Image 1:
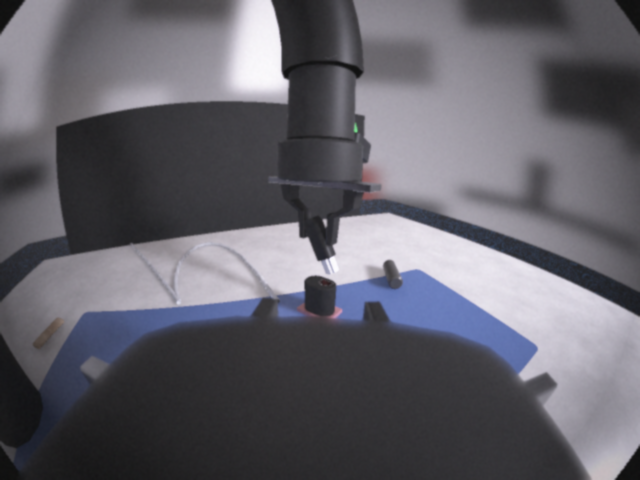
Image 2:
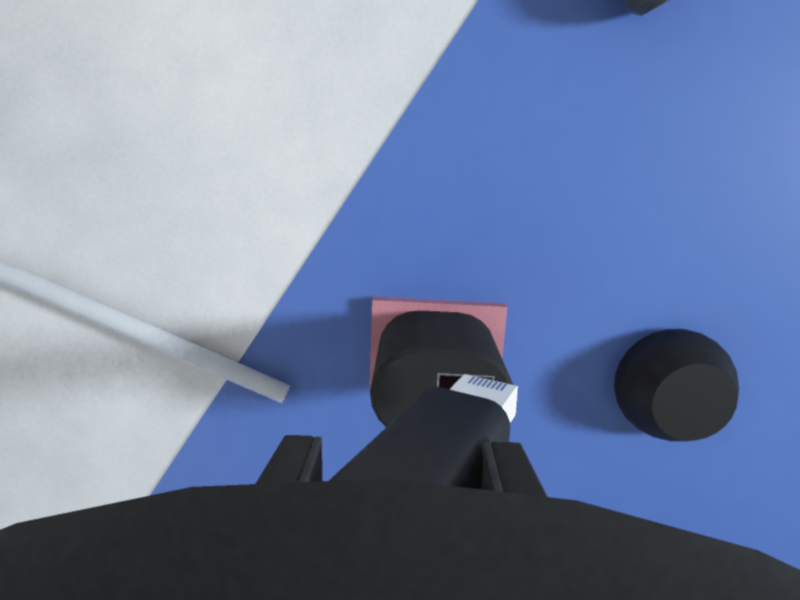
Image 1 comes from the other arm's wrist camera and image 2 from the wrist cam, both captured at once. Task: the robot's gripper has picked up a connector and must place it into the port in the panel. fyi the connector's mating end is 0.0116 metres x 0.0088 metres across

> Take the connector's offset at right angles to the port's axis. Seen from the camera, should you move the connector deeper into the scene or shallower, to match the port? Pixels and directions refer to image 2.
Deeper

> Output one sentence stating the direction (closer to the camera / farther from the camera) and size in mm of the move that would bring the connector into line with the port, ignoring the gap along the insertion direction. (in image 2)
Move it 3.2 mm farther from the camera.

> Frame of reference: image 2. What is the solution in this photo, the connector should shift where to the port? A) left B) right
A

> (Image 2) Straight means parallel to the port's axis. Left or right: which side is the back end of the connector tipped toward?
Left

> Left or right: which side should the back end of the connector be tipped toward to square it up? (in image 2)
Right

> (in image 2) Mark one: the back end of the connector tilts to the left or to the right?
left
